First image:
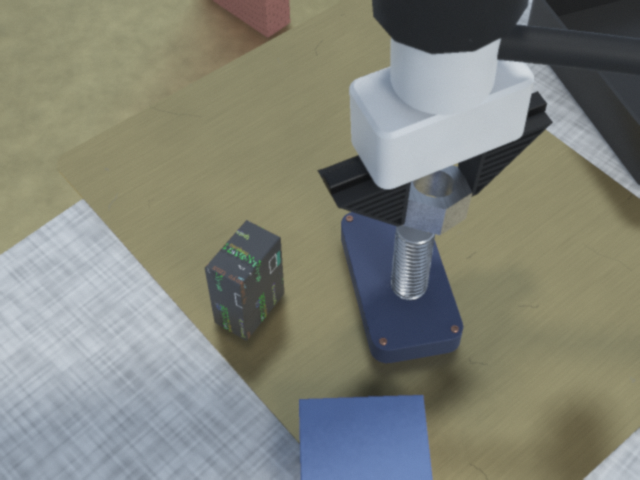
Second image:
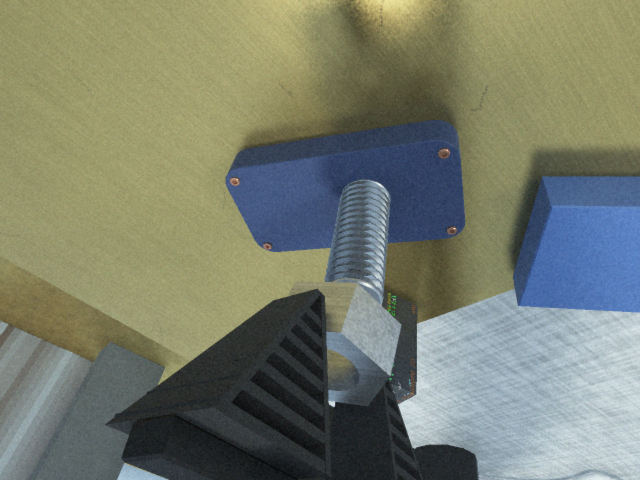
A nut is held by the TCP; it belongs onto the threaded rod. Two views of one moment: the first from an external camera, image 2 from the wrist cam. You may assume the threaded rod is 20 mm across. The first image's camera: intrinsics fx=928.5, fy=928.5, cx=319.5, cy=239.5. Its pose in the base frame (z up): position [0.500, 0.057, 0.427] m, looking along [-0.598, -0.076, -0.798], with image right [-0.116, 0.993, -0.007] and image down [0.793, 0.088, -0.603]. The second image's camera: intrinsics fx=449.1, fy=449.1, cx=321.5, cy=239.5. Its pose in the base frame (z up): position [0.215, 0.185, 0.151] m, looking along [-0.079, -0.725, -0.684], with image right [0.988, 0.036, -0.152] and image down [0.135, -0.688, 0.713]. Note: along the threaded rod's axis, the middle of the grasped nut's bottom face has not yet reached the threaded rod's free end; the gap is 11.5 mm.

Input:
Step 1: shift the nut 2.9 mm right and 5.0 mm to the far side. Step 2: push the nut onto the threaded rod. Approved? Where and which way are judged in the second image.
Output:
No. Tilt the nut's rear end 8° right and 3° to the far side, pivoting on its leading end. Then make that move, and guide it straight on.
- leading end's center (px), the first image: (428, 209)
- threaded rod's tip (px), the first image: (416, 227)
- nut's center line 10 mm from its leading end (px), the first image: (431, 193)
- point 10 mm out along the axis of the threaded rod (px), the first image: (417, 214)
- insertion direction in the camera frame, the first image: [0.01, 0.60, 0.80]
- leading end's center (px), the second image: (339, 320)
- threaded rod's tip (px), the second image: (352, 300)
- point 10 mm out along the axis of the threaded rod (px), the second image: (348, 326)
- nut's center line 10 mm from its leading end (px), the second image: (329, 347)
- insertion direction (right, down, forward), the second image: [0.15, -0.71, 0.68]
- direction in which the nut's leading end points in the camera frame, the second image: [0.29, -0.64, 0.71]
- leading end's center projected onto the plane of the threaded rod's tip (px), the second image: (344, 289)
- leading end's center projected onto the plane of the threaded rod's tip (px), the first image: (426, 223)

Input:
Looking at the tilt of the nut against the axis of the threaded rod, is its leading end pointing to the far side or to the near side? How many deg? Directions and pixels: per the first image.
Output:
9° to the near side

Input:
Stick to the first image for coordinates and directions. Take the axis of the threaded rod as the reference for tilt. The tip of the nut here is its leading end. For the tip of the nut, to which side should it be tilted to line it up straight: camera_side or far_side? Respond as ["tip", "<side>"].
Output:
["tip", "far_side"]
